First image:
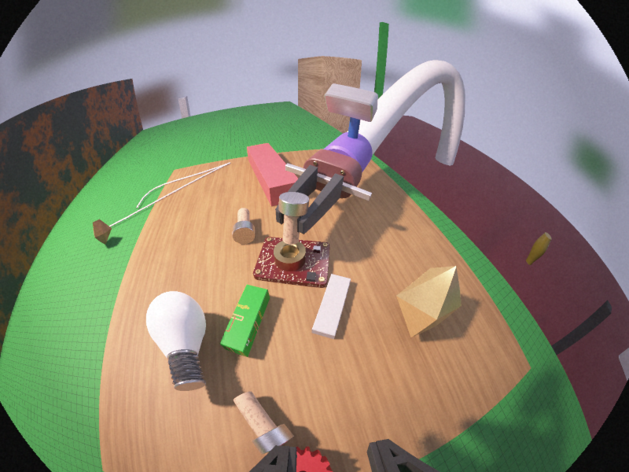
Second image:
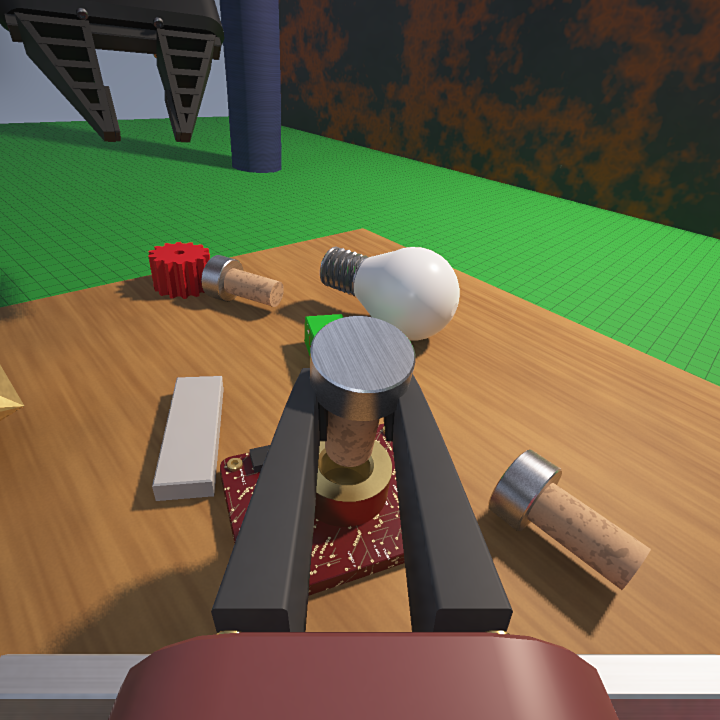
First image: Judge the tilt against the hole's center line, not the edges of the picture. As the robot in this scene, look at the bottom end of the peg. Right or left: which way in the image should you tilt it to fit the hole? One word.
right
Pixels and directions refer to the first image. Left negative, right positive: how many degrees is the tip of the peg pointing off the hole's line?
-7.0°
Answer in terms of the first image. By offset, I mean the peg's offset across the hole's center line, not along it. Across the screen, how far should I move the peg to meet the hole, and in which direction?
2.0 mm to the left
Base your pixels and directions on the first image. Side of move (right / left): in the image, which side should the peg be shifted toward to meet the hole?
Left
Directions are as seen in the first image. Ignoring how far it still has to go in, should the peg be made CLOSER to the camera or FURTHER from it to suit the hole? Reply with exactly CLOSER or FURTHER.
CLOSER
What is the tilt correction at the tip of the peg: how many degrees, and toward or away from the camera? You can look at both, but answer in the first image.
10.5° away from the camera
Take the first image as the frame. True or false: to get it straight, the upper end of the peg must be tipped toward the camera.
True
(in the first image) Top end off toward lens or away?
away
